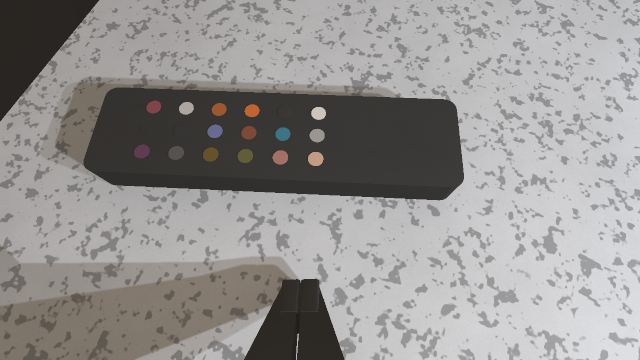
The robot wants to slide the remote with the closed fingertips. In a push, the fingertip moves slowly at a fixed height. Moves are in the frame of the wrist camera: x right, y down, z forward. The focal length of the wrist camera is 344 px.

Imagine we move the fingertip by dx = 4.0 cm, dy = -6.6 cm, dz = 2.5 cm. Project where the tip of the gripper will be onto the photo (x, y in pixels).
(384, 140)

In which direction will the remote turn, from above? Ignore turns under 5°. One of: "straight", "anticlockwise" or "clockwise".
anticlockwise

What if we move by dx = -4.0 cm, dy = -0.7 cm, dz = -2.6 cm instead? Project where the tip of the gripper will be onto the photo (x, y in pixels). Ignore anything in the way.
(182, 293)

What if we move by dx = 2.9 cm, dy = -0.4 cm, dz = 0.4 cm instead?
(368, 276)

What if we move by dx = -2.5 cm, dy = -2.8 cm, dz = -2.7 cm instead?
(224, 234)
